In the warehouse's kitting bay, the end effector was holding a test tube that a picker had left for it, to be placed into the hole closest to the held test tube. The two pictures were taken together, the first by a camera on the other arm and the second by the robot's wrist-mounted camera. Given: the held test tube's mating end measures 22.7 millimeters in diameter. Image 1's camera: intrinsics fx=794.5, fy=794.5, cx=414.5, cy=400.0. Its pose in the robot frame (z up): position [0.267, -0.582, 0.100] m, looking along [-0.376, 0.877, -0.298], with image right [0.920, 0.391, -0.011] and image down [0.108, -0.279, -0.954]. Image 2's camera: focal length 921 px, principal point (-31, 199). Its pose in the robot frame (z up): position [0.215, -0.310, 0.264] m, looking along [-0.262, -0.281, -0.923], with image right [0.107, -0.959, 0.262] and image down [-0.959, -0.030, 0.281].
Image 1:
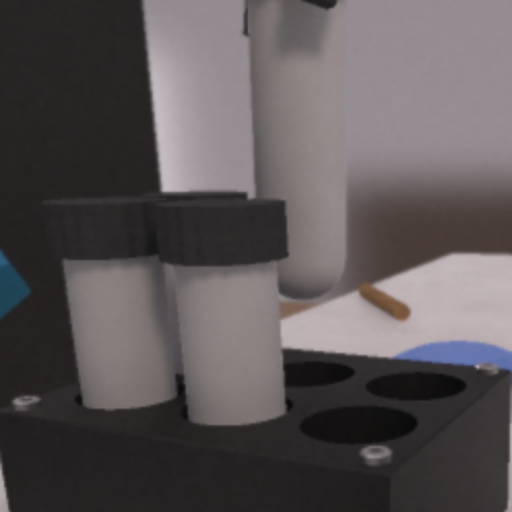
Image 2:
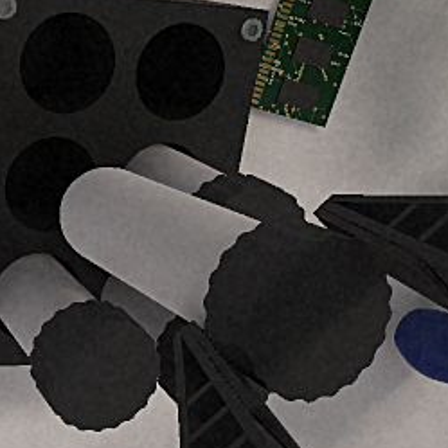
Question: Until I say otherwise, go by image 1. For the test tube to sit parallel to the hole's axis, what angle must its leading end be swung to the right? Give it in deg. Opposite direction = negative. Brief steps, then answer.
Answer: Leading end at (302, 298)
50 mm back along its center line: (298, 95)
If it were straight, that would be at (291, 96)
The difference has a component of 6.7 px to the right
At about 4.16 px/mm, that's 6.7 / 4.16 = 1.6 mm
Its rear end leans asin(1.6 / 50) = 2° that way, so its leading end points to the left
Answer: +2

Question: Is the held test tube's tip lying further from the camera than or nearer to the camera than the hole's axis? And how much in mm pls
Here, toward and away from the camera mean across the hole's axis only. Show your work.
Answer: Image 1: leading end at (302, 298), hole at (306, 373)
Image 2: leading end at (87, 204), hole at (51, 184)
Let g be the gap along the axis, d the offset away from image 1's camera, and s the offset to the right in image 1
s ≈ -0.1 mm
In image 1 it looks 19.9 mm out along the axis: 0.97 g + 0.26 d = 19.9
In image 2 it looks -1.4 mm across the axis (down is positive): 0.9 d - 0.44 s = -1.4
Solving: g = 20.9 mm, d = -1.6 mm
Answer: Nearer, 1.6 mm

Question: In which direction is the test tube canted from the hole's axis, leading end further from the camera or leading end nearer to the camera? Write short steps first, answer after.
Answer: If it were straight, the test tube would be seen about 80° from end-on
It's seen about 75° from end-on
Its rear end leans 80 - 75 = 5° nearer to the camera, so its leading end points further from the camera
Answer: Further

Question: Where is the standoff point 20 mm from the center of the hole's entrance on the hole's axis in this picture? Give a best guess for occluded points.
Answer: (303, 301)

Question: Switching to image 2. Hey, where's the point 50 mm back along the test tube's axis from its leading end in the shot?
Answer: (199, 260)

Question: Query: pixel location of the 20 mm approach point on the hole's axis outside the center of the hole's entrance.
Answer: (79, 206)

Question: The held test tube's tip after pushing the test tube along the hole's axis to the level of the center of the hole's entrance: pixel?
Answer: (57, 182)

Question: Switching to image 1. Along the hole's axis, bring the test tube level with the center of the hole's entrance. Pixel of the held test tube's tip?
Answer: (306, 375)

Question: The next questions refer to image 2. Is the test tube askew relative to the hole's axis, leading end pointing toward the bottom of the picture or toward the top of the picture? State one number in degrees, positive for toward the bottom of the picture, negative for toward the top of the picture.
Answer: +4

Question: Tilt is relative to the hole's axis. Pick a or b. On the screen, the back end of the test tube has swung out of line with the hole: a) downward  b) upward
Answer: b
